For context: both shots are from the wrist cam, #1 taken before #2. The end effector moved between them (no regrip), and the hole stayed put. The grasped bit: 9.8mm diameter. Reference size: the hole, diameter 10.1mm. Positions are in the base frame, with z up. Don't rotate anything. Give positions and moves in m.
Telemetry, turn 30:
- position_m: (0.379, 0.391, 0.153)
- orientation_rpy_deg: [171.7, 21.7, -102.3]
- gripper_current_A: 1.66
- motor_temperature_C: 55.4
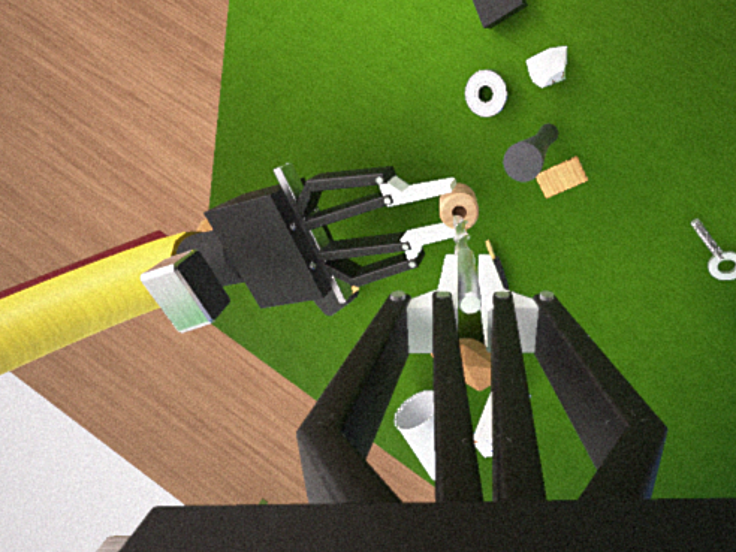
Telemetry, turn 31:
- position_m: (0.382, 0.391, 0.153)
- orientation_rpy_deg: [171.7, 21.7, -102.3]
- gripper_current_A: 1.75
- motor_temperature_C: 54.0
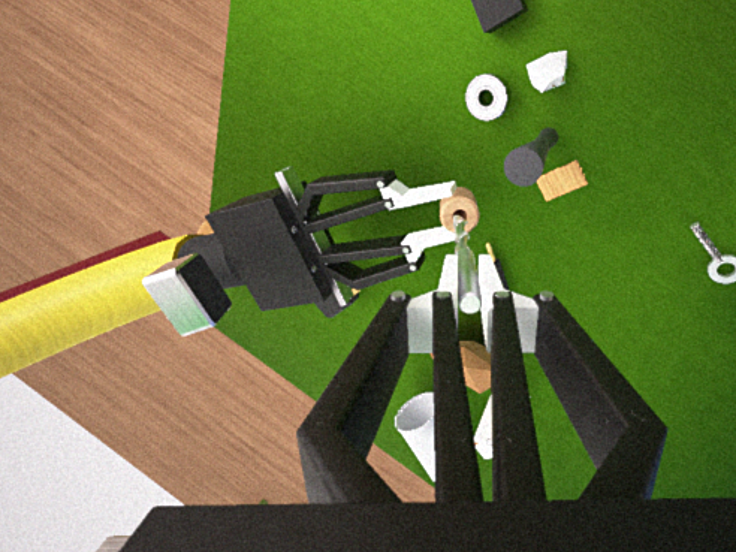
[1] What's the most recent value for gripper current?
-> 1.75 A
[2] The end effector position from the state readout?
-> (0.382, 0.391, 0.153)
